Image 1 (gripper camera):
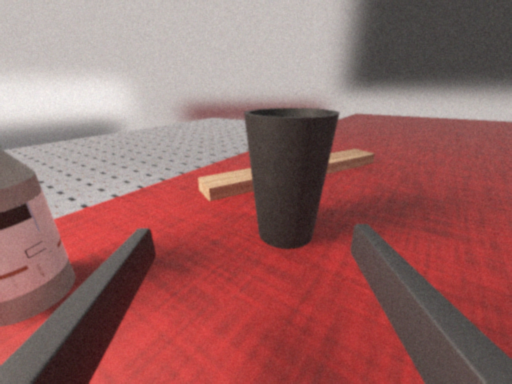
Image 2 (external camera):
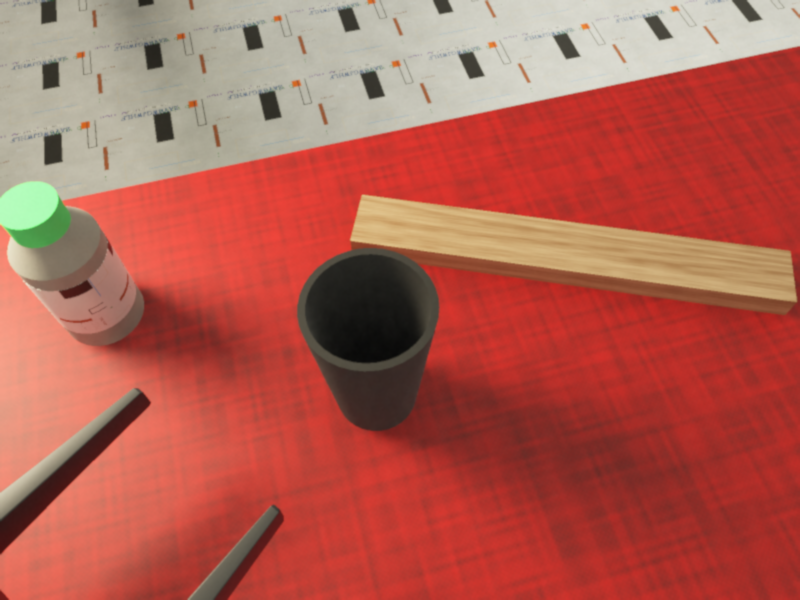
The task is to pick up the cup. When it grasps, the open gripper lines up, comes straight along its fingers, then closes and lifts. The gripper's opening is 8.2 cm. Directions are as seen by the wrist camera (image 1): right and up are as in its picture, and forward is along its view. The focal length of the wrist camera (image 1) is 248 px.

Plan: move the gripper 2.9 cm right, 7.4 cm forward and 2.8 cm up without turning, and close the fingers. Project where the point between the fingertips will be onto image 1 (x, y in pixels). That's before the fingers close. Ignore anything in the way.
(295, 180)

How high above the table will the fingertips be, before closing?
4.7 cm

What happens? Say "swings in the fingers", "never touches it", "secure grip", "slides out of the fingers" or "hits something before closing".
secure grip
